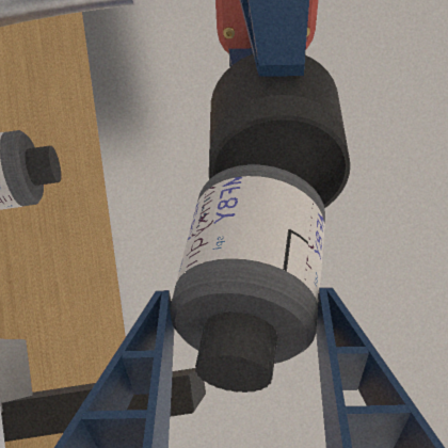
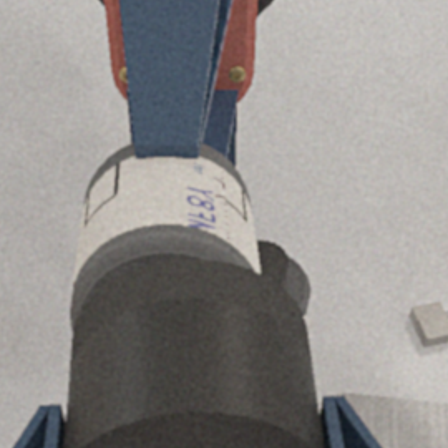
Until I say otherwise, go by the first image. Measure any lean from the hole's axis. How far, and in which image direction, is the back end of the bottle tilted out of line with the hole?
8.9° to the left
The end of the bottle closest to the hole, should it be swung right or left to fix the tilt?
It should be swung left.
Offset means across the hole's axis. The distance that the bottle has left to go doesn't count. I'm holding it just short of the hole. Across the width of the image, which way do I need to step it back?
To the right.
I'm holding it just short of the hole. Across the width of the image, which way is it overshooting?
To the left.
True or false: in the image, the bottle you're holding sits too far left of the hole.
True
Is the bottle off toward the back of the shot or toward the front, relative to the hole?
Toward the back
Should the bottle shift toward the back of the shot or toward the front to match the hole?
Toward the front
